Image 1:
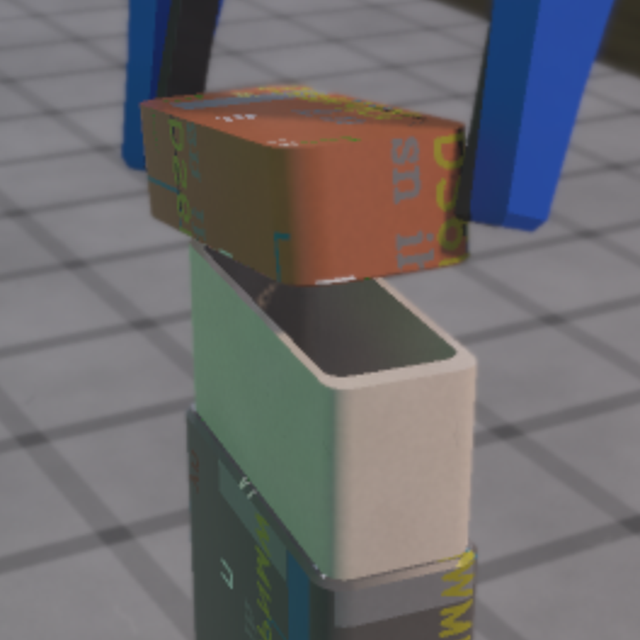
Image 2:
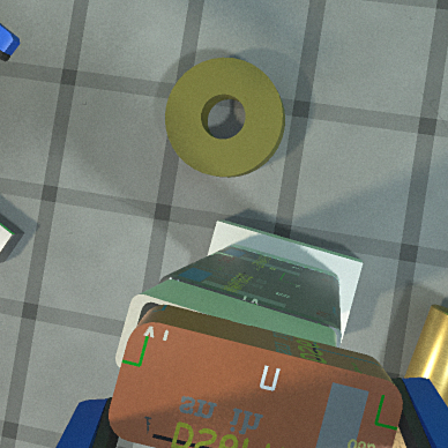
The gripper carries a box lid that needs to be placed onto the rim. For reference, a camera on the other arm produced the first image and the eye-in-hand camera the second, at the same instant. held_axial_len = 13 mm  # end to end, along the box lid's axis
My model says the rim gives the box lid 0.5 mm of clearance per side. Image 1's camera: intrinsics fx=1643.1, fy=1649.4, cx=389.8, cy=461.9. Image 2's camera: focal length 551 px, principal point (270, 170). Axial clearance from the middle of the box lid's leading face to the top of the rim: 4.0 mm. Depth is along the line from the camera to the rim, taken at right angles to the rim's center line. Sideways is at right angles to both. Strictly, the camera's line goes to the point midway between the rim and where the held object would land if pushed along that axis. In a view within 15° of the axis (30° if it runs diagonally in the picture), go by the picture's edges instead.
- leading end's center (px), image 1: (297, 235)
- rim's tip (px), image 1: (321, 296)
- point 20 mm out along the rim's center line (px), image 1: (322, 104)
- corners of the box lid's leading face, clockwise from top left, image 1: (141, 213), (301, 192), (486, 261), (292, 292)
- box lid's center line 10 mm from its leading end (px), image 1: (290, 139)
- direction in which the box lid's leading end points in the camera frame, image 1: [0.05, 0.94, 0.33]
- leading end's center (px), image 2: (255, 381)
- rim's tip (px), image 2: (223, 361)
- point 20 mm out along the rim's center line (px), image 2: (198, 397)
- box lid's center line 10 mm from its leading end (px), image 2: (257, 402)
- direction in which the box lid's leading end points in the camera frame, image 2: [-0.04, 0.01, 1.00]
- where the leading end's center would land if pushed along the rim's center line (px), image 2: (258, 374)
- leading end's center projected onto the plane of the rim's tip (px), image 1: (297, 271)

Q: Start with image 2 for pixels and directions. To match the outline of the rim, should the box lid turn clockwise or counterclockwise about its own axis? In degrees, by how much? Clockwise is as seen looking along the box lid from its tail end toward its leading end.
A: 1° clockwise

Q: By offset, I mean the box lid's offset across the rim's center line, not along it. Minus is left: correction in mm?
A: -7.3 mm

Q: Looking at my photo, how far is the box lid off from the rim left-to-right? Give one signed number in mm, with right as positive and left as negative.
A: +7.3 mm

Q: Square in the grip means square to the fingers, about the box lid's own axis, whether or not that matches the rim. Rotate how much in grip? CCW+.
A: +18°

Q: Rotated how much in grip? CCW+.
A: -18°
